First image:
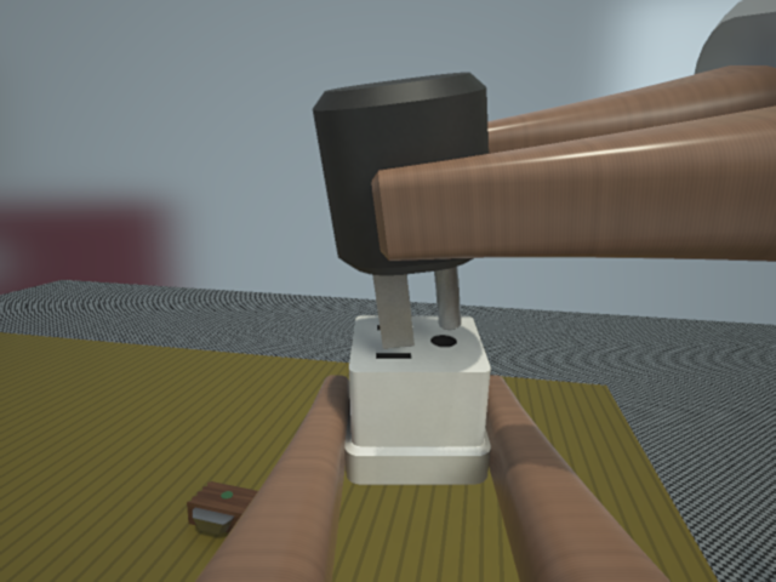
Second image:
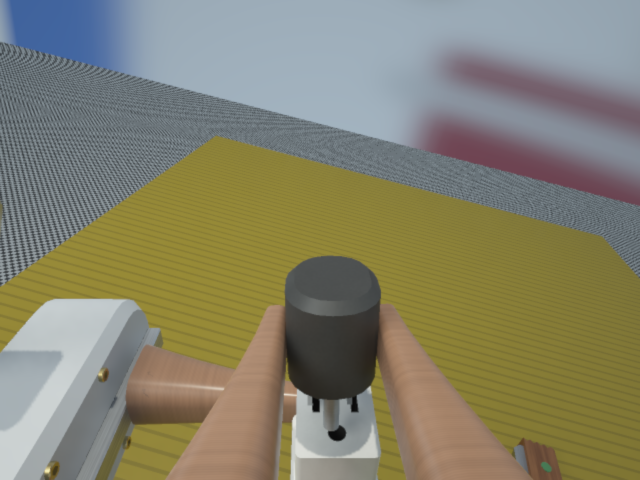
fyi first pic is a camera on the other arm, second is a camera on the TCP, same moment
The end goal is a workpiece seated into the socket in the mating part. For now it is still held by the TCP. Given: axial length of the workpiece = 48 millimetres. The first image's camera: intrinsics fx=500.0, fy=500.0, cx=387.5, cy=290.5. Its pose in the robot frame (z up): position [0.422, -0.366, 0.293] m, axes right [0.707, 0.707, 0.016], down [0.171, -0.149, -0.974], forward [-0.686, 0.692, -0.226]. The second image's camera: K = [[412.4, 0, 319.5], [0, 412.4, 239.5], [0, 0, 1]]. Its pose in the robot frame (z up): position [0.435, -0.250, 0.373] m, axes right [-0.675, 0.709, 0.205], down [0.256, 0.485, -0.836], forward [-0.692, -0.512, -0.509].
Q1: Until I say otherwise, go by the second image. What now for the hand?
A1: Tilt the workpiece's back end 2.6° right and 6.6° toward the camera, pivoting on its tip. Move the workpiece 2 mm right and 1 mm away from the camera. Then guide it straight in.
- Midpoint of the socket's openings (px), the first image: (416, 340)
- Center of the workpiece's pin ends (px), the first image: (422, 328)
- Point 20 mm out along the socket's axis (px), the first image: (418, 253)
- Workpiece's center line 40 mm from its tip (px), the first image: (402, 132)
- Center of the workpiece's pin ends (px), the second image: (330, 410)
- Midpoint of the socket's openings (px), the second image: (335, 416)
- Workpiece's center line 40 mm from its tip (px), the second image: (331, 302)
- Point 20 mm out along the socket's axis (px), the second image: (339, 373)
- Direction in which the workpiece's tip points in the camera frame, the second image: [0.00, 0.91, 0.40]
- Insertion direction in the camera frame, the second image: [-0.04, 0.86, 0.51]
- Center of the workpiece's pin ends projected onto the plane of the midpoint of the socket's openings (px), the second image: (329, 418)
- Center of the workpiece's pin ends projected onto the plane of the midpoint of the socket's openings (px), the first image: (421, 345)
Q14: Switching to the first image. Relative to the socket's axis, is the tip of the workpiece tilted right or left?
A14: Right
